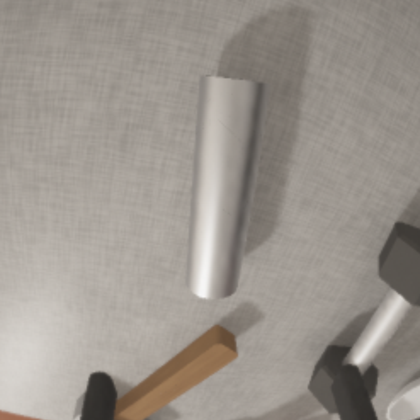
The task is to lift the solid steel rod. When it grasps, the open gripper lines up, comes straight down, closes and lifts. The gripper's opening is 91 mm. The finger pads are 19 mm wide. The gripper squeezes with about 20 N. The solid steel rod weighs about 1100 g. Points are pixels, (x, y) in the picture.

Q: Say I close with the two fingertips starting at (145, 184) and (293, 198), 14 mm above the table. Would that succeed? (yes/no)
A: yes
